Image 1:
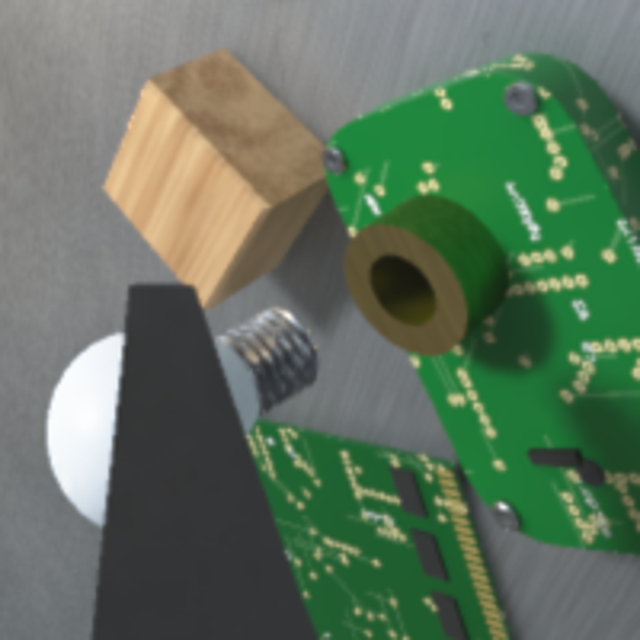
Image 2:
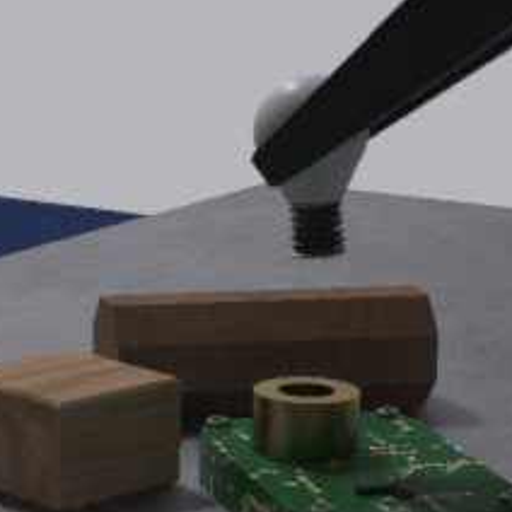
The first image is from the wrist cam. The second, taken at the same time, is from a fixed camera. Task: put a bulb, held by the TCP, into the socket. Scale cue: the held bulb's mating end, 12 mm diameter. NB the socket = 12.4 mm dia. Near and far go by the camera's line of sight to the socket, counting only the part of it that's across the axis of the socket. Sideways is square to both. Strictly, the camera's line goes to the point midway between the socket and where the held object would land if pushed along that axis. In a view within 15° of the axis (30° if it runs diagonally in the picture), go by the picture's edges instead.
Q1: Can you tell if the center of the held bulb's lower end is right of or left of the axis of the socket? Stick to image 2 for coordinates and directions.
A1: Right
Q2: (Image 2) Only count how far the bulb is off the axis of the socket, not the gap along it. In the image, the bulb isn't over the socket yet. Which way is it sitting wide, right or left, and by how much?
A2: Right, 1.5 mm
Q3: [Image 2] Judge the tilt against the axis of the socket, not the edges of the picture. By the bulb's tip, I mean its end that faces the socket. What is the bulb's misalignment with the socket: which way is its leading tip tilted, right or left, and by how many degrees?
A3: Right, 6 degrees
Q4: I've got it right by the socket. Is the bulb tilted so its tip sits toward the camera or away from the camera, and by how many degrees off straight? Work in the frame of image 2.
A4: Tip toward the camera, 2°
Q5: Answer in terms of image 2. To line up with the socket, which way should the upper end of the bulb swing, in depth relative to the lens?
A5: Toward the lens
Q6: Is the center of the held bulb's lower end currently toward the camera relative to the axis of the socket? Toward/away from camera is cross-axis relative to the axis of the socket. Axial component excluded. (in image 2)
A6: No
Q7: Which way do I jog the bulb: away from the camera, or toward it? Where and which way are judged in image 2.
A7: toward
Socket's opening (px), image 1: x=402, y=290
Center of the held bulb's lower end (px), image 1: x=291, y=345
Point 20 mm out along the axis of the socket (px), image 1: x=326, y=347
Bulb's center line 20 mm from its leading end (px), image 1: x=182, y=407
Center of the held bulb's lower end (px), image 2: x=318, y=254
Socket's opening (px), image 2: x=306, y=390
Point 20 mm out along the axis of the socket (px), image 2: x=310, y=298
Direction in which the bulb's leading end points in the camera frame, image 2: [0.09, 0.98, 0.19]
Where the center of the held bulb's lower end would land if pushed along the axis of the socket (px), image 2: x=313, y=384
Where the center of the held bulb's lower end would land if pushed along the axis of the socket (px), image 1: x=404, y=262
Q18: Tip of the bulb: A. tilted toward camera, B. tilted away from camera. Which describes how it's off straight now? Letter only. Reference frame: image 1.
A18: A
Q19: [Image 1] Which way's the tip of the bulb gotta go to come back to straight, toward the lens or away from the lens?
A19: Away
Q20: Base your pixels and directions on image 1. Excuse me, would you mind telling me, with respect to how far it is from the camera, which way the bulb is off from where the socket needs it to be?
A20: Too near the camera
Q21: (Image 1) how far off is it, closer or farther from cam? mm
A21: closer, 4.4 mm
